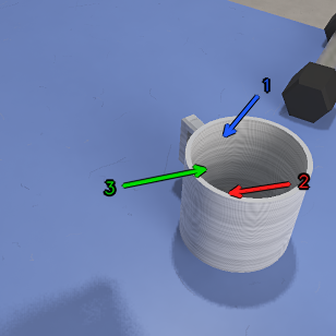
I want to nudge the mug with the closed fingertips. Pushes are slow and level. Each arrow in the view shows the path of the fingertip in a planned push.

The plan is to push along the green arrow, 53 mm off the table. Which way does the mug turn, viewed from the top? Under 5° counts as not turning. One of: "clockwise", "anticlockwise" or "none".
clockwise
